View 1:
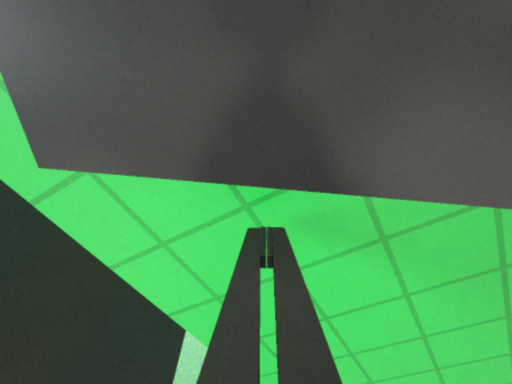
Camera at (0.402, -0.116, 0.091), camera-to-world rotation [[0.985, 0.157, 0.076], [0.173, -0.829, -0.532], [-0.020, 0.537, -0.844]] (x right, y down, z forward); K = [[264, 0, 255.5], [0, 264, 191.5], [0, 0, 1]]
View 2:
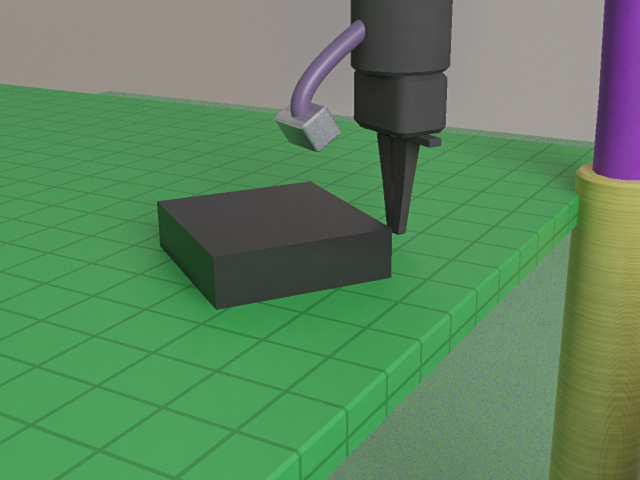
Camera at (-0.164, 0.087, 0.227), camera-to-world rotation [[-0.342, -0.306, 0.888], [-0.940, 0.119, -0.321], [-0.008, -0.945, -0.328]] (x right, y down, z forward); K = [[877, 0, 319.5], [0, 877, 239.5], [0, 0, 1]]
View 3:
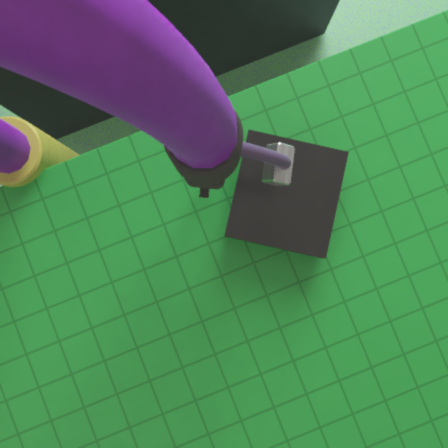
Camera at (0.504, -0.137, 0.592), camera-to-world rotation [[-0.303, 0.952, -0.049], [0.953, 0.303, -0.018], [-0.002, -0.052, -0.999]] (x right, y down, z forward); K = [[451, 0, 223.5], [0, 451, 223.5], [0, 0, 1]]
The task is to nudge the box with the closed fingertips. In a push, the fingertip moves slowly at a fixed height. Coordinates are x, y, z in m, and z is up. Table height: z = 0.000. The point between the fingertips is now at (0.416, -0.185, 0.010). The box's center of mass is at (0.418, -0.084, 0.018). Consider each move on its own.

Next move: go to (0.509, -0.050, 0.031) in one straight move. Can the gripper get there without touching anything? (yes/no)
no

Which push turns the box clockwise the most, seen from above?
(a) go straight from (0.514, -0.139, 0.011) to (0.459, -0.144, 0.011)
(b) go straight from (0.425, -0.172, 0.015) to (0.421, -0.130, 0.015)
(a)

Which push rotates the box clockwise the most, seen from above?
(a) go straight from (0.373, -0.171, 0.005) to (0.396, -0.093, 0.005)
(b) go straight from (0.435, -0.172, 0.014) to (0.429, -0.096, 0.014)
(a)

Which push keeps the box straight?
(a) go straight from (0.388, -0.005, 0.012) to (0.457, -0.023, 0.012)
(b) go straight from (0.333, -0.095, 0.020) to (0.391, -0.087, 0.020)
(b)

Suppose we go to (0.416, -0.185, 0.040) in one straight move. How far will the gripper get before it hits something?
All the way

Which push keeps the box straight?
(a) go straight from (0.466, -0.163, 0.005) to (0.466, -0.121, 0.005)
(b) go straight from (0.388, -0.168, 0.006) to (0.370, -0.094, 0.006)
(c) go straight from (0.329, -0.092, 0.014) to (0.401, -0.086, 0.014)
(c)

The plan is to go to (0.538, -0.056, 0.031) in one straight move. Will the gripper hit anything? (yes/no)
yes

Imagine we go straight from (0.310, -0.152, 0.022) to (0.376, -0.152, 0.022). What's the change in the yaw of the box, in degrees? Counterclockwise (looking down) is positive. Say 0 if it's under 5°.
13

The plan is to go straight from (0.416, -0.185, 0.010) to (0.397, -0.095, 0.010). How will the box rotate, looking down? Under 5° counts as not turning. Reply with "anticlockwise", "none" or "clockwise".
clockwise

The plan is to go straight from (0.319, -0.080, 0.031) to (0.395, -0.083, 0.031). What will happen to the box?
It slides along with almost no turn.

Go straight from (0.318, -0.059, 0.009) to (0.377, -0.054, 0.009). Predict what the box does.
It slides, and turns clockwise by about 15° (seen from above).

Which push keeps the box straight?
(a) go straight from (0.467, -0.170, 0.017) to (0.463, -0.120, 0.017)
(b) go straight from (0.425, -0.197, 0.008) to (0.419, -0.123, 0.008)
(b)
